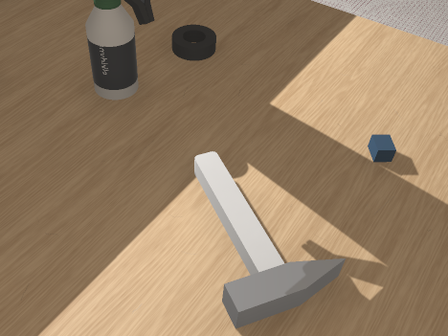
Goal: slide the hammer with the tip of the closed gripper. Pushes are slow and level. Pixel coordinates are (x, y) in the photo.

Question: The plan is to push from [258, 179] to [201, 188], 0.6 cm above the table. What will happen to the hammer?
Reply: It slides, and turns counterclockwise by about 15° (seen from above).
